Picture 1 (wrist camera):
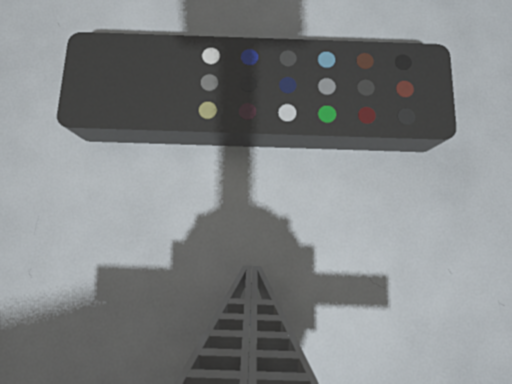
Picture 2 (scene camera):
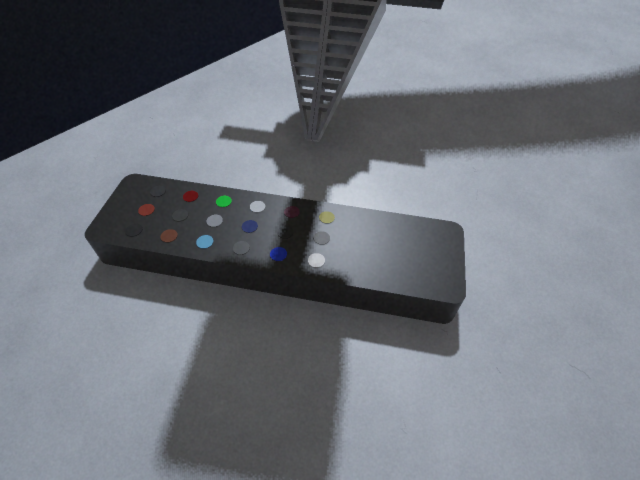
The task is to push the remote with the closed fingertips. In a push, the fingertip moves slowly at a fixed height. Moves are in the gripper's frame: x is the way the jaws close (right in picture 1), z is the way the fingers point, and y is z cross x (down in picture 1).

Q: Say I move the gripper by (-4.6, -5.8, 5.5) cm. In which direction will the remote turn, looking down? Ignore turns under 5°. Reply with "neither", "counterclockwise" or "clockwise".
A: clockwise
